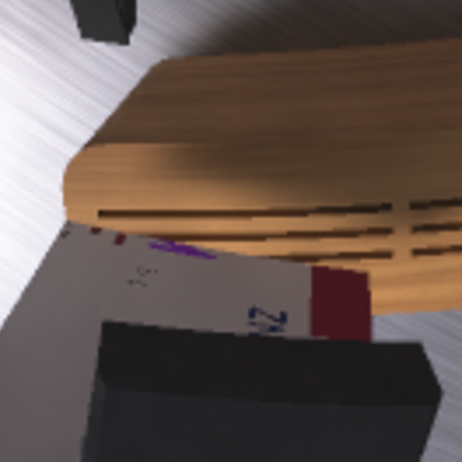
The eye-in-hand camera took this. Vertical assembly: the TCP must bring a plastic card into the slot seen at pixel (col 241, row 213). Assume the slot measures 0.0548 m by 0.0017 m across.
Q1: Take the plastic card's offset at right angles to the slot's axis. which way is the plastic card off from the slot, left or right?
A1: left
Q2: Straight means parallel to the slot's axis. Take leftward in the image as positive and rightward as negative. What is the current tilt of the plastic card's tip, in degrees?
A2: 4°
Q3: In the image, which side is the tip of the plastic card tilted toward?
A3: Left
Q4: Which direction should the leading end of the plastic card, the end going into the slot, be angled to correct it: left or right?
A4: right
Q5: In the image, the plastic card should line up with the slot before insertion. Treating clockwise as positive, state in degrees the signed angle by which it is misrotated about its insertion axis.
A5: +14°
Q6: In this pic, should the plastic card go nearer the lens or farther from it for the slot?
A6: Nearer
